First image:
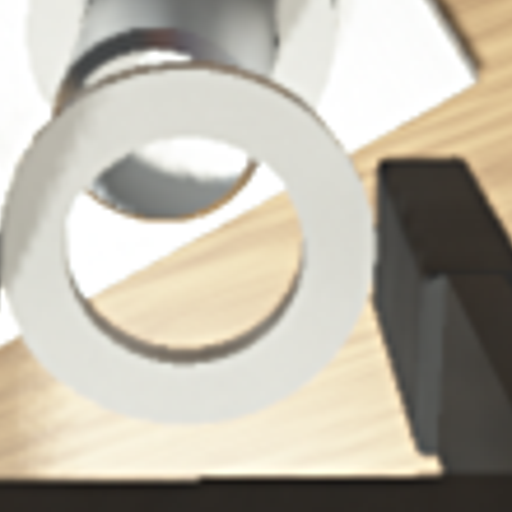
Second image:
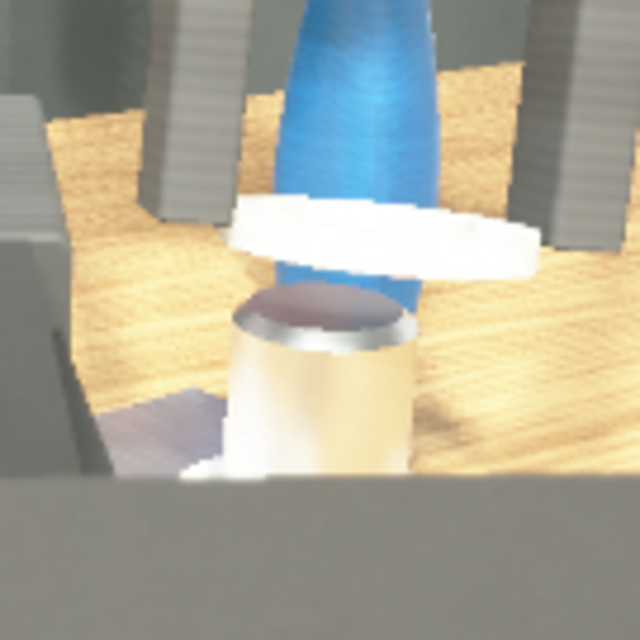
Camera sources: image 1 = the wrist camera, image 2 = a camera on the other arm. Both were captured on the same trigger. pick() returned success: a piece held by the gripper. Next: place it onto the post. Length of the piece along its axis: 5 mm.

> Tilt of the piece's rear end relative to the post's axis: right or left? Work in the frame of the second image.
right
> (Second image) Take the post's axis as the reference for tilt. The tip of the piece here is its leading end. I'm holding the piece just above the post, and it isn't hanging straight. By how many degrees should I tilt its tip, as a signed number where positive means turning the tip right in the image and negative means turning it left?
2°
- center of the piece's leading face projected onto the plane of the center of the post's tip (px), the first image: (191, 200)
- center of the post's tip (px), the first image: (157, 137)
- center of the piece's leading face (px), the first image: (185, 240)
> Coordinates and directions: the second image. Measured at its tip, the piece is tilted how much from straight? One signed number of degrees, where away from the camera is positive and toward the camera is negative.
-10°
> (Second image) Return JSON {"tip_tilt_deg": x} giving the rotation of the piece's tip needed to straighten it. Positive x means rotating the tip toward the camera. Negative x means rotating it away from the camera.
{"tip_tilt_deg": -10}
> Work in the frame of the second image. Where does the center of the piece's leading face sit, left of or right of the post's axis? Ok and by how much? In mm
right, 6 mm
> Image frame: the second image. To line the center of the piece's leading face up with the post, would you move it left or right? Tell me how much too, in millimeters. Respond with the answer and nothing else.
left, 6 mm
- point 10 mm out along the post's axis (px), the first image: (147, 179)
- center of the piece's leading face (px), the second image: (374, 254)
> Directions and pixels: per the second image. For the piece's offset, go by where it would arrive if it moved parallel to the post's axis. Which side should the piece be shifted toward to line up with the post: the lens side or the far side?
the far side
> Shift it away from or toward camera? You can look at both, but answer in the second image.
Away
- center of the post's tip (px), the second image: (325, 306)
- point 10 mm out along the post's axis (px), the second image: (330, 231)
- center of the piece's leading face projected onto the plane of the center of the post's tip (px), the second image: (369, 324)
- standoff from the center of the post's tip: 9 mm
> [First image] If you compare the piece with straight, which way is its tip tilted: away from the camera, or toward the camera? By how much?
Away from the camera, 9 degrees
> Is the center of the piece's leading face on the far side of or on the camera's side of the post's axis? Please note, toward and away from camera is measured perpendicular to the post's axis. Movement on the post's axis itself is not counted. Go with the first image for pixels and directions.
far side
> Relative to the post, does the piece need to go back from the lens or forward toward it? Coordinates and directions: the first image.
Forward toward the lens, 7 mm.
